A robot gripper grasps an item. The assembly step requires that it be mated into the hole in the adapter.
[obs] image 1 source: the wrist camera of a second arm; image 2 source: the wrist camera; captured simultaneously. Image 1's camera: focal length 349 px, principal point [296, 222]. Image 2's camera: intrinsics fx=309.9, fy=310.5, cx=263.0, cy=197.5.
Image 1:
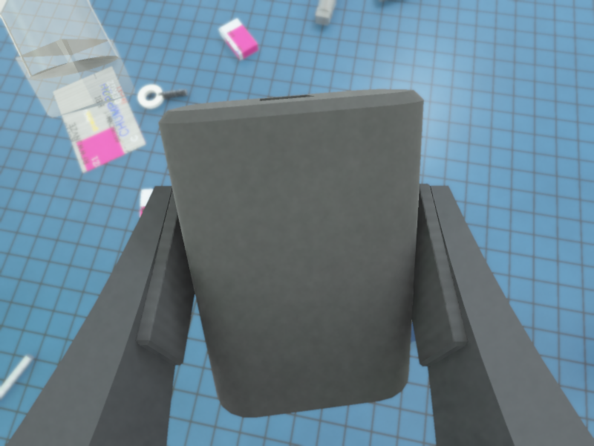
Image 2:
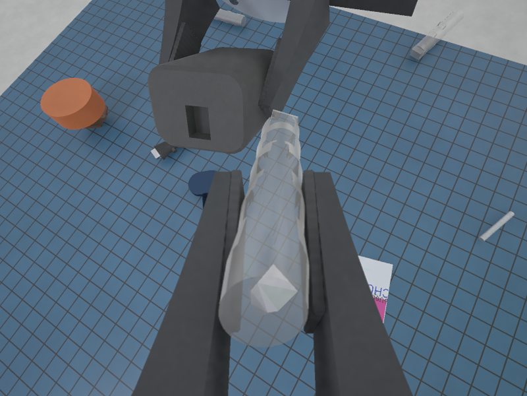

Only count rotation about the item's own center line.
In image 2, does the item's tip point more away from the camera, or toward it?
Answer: Away
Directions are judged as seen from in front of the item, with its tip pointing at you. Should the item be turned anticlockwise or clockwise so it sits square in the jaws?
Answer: Clockwise
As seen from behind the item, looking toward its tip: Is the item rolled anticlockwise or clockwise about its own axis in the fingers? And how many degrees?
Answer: Clockwise, 15°
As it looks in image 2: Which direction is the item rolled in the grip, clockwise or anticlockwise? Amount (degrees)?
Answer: Clockwise, 15°
